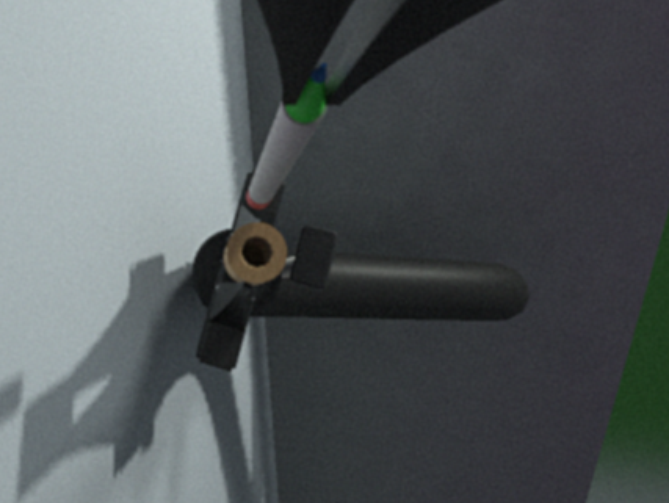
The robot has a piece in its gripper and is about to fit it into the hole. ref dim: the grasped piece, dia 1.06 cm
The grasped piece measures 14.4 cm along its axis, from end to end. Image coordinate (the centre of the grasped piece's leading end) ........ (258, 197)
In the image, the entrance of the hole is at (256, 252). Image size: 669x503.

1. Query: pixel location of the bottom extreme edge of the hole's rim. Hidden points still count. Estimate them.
(257, 267)

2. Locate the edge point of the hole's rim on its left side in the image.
(241, 252)

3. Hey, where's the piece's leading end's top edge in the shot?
(258, 188)

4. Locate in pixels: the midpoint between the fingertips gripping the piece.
(309, 98)

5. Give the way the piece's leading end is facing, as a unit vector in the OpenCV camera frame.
[0.02, 0.19, 0.98]

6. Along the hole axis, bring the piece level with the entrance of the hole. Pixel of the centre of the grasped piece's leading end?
(257, 199)

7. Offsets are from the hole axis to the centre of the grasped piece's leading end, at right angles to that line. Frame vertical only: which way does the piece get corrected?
Toward the bottom

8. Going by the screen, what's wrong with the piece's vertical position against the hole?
It's high

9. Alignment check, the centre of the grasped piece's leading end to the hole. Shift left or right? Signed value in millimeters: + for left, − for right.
+0.8
